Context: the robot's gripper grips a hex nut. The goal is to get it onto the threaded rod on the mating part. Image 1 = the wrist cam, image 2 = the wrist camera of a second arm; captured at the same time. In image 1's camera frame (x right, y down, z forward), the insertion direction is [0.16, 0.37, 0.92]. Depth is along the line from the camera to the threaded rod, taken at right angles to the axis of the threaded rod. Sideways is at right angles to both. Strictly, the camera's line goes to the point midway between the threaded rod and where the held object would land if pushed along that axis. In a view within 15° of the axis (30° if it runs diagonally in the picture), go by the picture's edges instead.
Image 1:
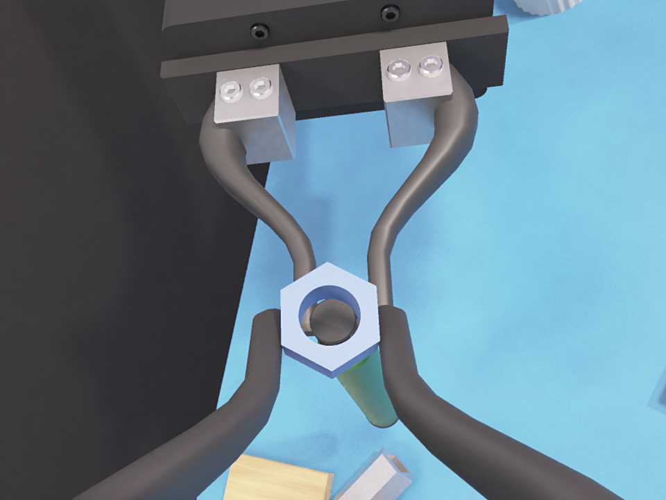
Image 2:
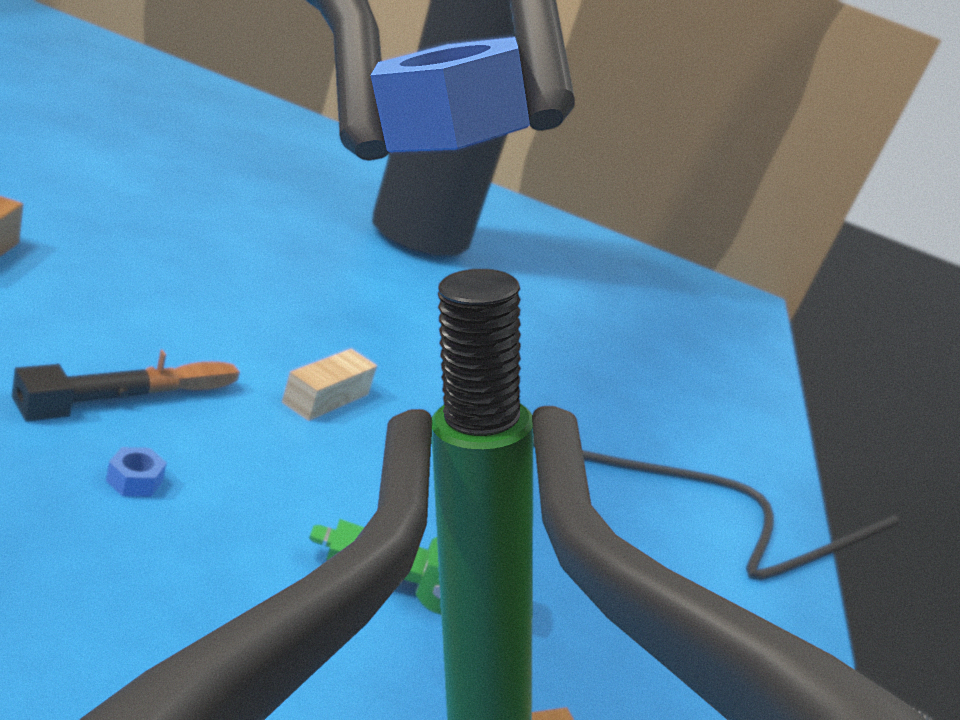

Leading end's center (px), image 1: [329, 326]
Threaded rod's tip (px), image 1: [332, 319]
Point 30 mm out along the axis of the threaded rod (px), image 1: [304, 268]
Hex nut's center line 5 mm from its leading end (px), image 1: [329, 320]
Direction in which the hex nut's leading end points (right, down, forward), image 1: [0.00, 0.33, 0.94]
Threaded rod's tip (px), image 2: [478, 283]
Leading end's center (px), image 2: [459, 131]
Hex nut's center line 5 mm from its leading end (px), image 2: [451, 87]
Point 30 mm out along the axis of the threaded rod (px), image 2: [472, 13]
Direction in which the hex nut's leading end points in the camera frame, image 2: [0.17, 0.89, 0.43]
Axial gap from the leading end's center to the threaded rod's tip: 16.3 mm
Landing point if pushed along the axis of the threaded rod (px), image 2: [463, 263]
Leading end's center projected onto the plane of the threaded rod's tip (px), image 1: [342, 348]
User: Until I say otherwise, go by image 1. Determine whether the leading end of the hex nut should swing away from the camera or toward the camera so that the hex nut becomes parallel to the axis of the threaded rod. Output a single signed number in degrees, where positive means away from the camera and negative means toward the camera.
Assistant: -6
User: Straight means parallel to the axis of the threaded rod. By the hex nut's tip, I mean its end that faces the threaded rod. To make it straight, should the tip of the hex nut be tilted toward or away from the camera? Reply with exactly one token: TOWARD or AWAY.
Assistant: TOWARD
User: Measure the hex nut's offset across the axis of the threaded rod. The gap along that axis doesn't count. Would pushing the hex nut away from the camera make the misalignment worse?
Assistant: No
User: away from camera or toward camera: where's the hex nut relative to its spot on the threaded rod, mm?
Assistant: toward camera, 6.3 mm
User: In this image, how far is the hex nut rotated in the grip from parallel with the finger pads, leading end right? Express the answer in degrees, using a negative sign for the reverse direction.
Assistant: 0
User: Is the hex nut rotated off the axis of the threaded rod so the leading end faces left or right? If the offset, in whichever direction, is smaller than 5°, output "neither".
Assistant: Left
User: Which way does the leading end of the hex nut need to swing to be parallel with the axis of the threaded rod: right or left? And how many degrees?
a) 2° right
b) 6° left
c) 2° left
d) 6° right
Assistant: d
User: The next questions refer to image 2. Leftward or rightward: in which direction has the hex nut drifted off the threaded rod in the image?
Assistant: Leftward
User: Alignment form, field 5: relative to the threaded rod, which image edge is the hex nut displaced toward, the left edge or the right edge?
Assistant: Left edge
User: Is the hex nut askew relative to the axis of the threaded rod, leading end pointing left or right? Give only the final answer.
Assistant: Right
